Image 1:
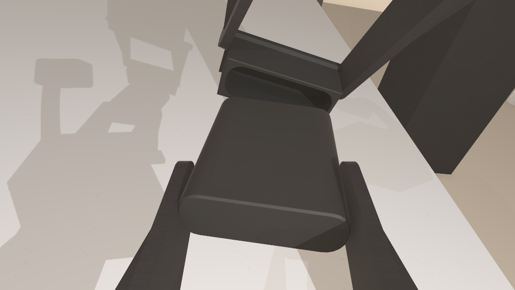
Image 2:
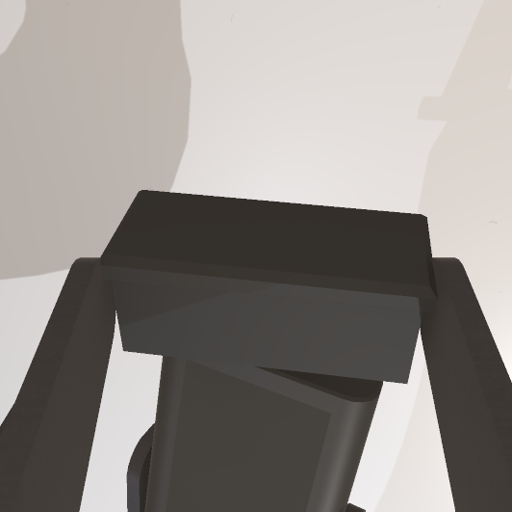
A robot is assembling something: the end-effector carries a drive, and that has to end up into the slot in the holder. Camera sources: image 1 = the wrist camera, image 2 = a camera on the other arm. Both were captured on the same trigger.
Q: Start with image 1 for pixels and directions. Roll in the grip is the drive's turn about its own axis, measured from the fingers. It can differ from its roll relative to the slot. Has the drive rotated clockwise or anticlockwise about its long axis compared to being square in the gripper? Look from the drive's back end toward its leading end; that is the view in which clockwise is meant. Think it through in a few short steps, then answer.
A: Across its leading end, its midline runs from (222,110) to (328,125)
Square in the fingers, that would run from (222,116) to (329,120)
So it's rolled about 6° clockwise
=> Clockwise
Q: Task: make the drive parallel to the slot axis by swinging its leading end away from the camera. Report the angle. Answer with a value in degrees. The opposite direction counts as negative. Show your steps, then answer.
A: Leading end at (275,118)
50 mm back along its center line: (266,193)
If it were straight, that would be at (272,217)
The difference has a component of 19.9 px nearer to the camera
At about 1.65 px/mm, that's 19.9 / 1.65 = 12.1 mm
Its back end leans asin(12.1 / 50) = 14° that way, so its leading end points further from the camera
=> -14
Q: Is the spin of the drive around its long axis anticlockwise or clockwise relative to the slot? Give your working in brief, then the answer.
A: Across its leading end, its midline runs from (222,110) to (328,125)
Matched to the slot, that would run from (224,99) to (324,135)
So it's rolled about 13° anticlockwise
=> Anticlockwise
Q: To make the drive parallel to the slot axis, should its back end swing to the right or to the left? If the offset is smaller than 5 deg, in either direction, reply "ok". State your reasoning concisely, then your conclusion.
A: Leading end at (275,118)
50 mm back along its center line: (266,193)
If it were straight, that would be at (272,217)
The difference has a component of 6.2 px to the left
At about 3.03 px/mm, that's 6.2 / 3.03 = 2.0 mm
Its back end leans asin(2.0 / 50) = 2° that way, so its leading end points to the right
=> ok
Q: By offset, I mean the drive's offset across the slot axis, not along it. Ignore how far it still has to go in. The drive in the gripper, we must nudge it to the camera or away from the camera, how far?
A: To the camera, 5.2 mm.
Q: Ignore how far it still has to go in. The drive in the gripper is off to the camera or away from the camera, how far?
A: Away from the camera, 5.2 mm.
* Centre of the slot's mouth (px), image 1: (279,94)
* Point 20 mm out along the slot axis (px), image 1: (278,124)
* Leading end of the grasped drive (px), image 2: (273,346)
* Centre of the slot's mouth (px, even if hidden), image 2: (269,329)
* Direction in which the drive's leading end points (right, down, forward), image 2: [0.16, -0.90, -0.40]
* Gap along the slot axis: 10.4 mm
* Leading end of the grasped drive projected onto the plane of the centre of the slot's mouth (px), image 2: (274,311)
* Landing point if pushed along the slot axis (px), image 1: (275,103)
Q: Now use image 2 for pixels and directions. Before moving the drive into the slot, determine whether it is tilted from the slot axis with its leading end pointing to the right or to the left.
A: Right
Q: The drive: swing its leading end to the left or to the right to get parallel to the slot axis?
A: Left
